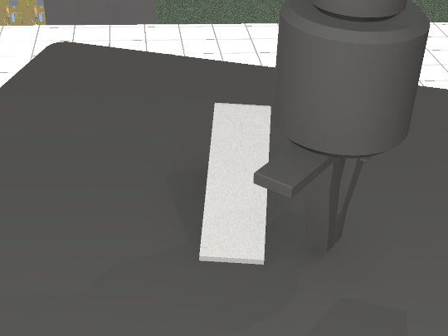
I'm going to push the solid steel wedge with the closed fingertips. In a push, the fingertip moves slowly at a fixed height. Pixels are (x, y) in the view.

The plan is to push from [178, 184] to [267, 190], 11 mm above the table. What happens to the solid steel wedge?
It slides, and turns counterclockwise by about 35° (seen from above).
